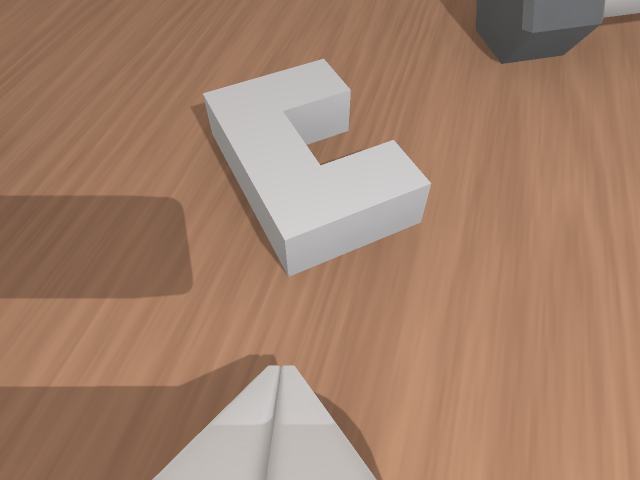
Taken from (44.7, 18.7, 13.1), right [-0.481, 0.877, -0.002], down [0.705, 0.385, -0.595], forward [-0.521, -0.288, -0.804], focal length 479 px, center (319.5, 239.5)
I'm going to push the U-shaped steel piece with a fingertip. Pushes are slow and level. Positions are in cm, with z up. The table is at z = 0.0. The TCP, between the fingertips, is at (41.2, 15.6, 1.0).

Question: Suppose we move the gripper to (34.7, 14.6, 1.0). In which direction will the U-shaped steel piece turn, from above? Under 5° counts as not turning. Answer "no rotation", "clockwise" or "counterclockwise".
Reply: counterclockwise
